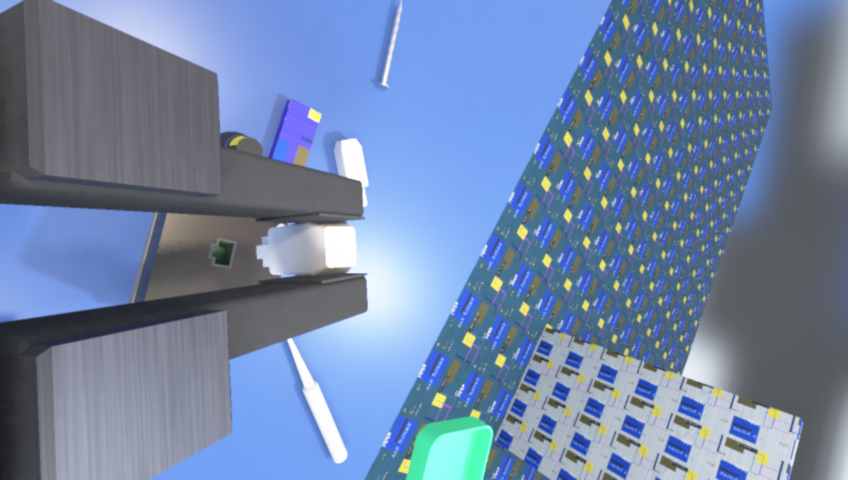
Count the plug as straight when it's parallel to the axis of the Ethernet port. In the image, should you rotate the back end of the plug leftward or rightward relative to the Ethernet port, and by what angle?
Leftward, 3°
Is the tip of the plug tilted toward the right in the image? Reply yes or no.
no
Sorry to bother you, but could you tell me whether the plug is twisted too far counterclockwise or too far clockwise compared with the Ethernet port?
Counterclockwise
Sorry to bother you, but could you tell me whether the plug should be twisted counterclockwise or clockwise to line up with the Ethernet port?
Clockwise
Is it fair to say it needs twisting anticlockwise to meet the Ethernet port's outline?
No
